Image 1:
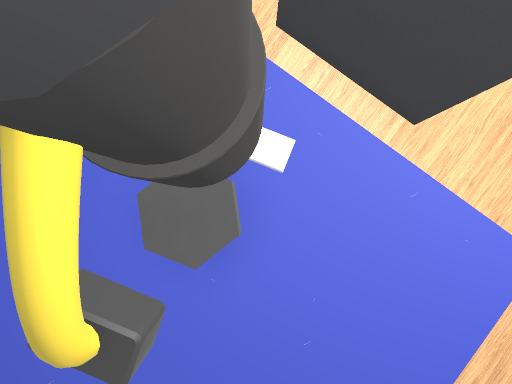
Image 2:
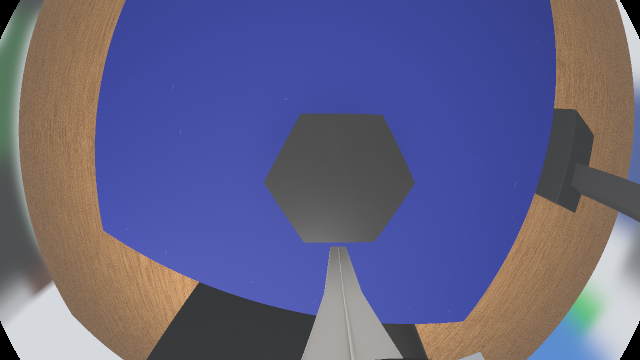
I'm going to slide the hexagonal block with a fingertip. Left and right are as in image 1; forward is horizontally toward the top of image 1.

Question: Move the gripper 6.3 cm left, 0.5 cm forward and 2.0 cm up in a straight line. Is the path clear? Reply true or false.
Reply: true
